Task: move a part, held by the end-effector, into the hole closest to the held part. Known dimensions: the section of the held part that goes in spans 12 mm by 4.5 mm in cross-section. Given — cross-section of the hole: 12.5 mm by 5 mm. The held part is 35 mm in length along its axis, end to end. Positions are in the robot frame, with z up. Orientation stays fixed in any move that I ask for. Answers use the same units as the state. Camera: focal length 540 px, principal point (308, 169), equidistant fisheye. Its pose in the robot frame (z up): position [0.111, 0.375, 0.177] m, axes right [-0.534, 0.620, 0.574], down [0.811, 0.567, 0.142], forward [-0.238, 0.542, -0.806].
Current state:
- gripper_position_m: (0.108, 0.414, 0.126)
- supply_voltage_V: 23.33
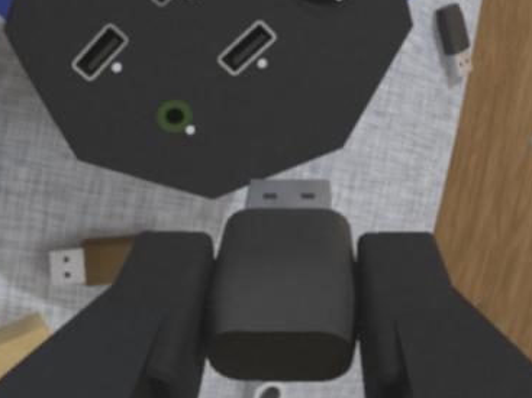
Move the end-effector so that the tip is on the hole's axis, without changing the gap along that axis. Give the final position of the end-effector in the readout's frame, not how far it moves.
(0.105, 0.411, 0.128)
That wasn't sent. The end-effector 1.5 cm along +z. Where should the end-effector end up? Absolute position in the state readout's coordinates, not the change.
(0.108, 0.414, 0.141)
